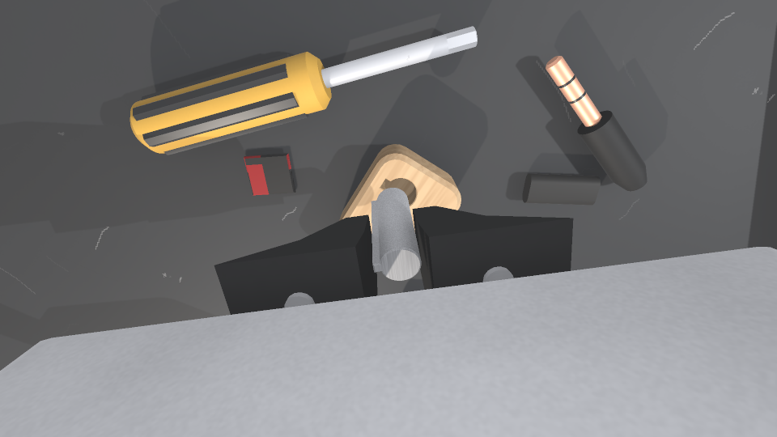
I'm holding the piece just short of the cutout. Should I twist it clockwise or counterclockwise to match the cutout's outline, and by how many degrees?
Clockwise, 39 degrees.
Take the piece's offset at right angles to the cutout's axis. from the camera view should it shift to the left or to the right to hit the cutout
to the right
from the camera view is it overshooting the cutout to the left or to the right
to the left
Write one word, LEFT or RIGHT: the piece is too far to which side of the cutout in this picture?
LEFT
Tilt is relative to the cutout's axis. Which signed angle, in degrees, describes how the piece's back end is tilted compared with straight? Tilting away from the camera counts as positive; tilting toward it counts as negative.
+6°
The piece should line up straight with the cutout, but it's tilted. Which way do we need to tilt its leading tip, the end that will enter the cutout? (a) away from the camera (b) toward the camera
a
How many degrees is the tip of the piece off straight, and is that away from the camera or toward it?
6°, toward the camera
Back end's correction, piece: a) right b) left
b
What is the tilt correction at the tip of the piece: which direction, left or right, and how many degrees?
Right, 3°
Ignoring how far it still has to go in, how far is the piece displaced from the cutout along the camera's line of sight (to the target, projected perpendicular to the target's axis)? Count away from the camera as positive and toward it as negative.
-1 mm
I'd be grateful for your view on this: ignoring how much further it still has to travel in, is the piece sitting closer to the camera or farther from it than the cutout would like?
closer
